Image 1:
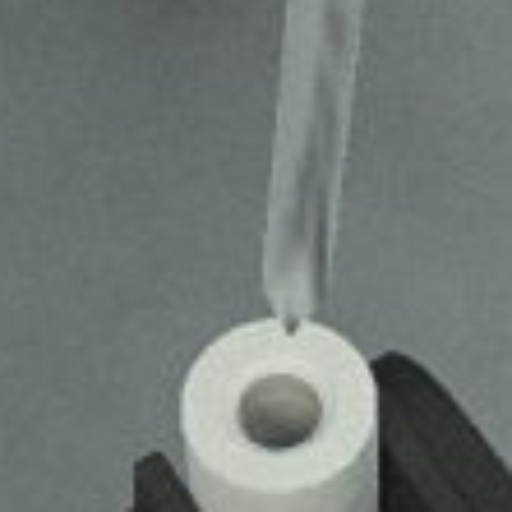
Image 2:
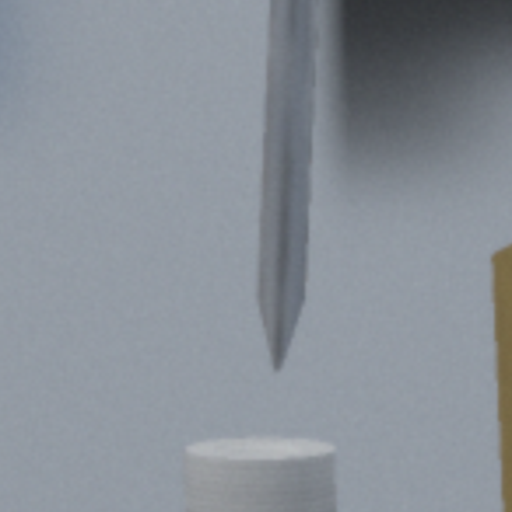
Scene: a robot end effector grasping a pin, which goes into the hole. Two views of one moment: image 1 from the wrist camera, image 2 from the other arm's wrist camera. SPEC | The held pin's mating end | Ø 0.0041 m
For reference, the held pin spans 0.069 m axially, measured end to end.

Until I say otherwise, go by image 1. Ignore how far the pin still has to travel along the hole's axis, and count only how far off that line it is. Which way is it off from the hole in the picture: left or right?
Right

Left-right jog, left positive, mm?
1.0 mm

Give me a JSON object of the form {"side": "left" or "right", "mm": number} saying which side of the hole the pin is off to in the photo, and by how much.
{"side": "right", "mm": 1.0}

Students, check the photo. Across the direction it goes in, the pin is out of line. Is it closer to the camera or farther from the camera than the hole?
Farther

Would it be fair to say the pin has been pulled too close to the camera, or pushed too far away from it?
pushed

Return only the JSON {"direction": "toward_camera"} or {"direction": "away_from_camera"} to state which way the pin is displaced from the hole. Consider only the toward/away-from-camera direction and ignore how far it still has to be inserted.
{"direction": "away_from_camera"}

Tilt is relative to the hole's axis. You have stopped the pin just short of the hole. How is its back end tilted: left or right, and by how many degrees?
Right, 4.9°

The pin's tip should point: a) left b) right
b

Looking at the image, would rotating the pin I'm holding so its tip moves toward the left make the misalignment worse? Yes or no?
Yes

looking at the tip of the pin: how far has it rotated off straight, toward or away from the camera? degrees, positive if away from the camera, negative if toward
+2.6°

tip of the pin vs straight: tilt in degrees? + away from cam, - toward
+2.6°

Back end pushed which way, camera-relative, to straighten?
Away from the camera.
